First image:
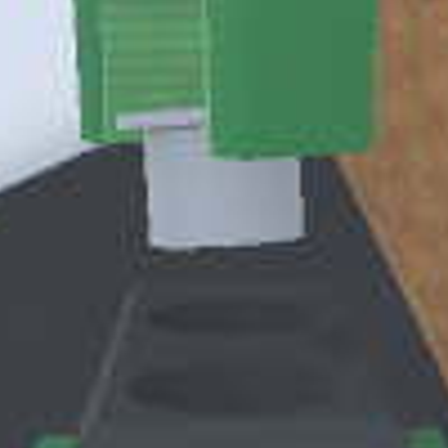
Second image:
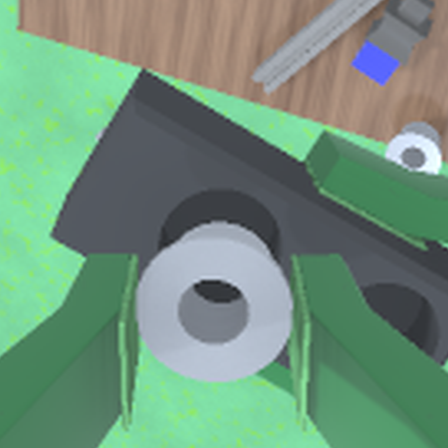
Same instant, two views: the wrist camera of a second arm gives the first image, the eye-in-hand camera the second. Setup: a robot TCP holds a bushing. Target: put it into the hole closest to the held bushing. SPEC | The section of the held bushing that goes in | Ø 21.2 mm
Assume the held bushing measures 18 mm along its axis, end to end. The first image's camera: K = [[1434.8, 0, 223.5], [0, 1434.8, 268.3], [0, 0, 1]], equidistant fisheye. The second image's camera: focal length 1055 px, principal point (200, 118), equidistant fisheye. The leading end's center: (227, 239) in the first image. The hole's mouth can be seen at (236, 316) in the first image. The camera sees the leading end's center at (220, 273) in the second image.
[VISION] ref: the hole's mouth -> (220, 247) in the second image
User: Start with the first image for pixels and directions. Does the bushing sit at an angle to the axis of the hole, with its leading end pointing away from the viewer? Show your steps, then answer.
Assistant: If it were straight, the bushing would be seen about 82° from end-on
It's seen about 86° from end-on
Its rear end leans 86 - 82 = 4° away from the viewer, so its leading end points toward the viewer
Answer: No
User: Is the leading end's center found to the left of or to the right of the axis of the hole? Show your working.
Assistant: Leading end at (227, 239), hole at (236, 316)
Gap along the axis ≈ 11.0 mm
Pushed straight in, it lands at (229, 317)
Its miss has a component of 7.0 px to the left
Scale that way ≈ 7.12 px/mm
Offset = 7.0 / 7.12 = 1.0 mm
Answer: Left
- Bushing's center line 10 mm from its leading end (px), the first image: (222, 168)
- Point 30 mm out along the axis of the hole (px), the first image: (231, 102)
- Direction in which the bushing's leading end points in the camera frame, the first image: [0.07, 0.99, 0.10]
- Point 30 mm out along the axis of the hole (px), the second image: (221, 308)
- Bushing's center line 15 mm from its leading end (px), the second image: (215, 304)
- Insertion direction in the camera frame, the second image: [0.01, -0.24, 0.97]
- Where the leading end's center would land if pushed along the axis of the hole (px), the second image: (220, 252)
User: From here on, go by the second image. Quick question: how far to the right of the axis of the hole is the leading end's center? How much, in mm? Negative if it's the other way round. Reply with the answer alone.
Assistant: 0.0
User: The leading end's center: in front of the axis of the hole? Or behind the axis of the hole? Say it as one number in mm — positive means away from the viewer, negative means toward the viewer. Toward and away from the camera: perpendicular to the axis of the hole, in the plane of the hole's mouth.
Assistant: 1.2
